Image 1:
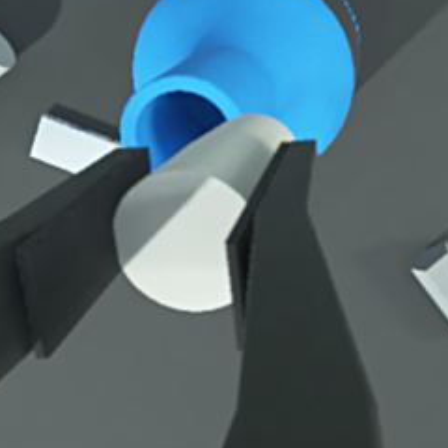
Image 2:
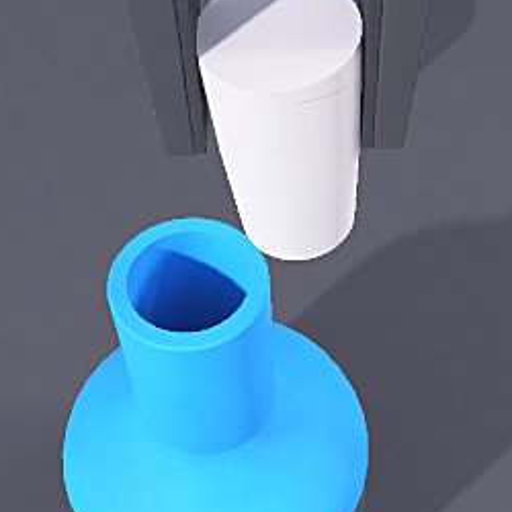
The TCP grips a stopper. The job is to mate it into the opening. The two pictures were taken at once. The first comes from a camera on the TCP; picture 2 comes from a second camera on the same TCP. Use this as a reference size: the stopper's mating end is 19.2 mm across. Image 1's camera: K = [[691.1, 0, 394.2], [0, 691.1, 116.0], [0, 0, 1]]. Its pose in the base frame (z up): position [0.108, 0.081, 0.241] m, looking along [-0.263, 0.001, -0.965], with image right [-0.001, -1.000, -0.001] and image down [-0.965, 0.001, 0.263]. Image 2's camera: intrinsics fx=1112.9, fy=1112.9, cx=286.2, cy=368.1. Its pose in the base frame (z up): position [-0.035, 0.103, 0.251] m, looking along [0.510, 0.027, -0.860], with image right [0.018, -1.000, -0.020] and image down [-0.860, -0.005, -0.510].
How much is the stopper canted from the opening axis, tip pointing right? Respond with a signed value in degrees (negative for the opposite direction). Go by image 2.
+3

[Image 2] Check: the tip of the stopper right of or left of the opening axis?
Right

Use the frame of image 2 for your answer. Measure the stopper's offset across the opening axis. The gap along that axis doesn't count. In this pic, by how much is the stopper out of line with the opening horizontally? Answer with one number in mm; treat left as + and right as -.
-17.8 mm
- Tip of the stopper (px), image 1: [255, 157]
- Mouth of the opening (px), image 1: [183, 137]
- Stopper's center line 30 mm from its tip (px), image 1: [201, 225]
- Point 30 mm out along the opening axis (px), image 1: [129, 190]
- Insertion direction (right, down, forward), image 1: [0.00, -0.26, 0.96]
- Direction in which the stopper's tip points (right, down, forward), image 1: [0.06, -0.26, 0.96]
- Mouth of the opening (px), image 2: [188, 280]
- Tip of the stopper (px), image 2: [298, 214]
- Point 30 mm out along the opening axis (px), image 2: [166, 154]
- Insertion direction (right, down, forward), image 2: [0.02, 0.51, 0.86]
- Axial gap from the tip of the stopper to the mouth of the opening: 15.7 mm
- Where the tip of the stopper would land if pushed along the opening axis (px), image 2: [299, 276]
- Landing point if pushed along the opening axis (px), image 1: [270, 132]

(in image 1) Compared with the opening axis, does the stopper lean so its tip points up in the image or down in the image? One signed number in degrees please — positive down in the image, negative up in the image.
0
